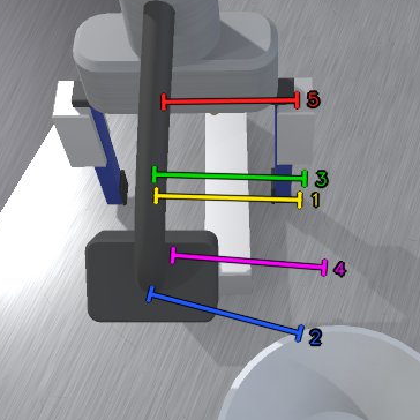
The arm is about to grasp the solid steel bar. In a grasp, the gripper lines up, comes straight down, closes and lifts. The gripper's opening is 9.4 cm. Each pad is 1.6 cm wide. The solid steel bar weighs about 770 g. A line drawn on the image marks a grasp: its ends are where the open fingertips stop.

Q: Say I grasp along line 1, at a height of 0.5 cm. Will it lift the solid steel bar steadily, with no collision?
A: Yes
